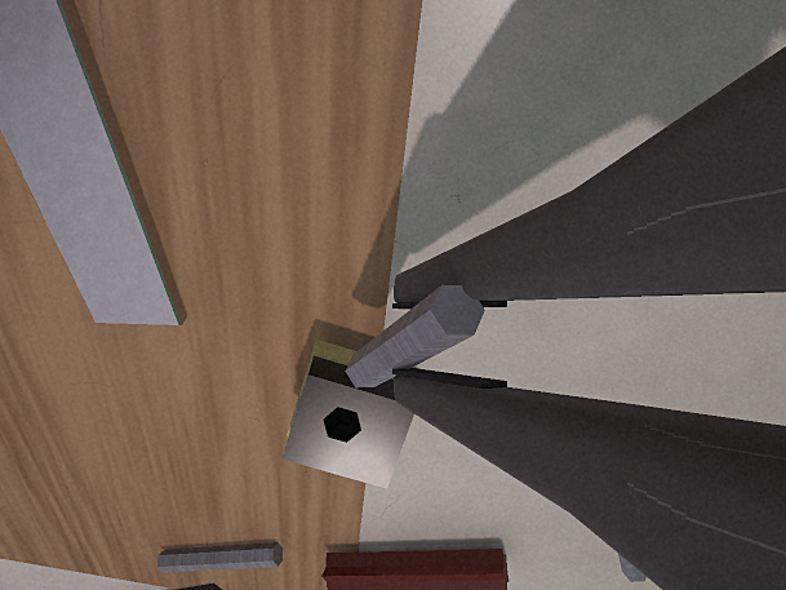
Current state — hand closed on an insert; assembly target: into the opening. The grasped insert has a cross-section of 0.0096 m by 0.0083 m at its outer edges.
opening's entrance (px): (342, 424)
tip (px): (364, 370)
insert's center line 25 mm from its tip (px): (395, 350)
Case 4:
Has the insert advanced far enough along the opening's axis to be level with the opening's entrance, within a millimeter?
no
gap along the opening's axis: 8.6 mm
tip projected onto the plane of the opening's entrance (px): (364, 358)
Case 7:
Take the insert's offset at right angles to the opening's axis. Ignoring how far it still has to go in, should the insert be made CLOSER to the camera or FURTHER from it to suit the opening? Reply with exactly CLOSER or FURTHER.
FURTHER
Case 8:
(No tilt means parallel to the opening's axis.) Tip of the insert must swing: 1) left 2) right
2
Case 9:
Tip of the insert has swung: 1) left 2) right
1
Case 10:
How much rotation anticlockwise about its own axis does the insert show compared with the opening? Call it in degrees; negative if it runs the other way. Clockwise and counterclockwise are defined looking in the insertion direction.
17
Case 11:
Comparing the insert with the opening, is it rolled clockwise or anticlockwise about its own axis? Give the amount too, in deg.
17 degrees anticlockwise
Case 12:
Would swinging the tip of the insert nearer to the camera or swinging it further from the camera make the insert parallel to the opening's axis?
nearer
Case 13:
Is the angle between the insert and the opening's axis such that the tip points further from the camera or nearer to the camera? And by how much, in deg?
32 degrees further
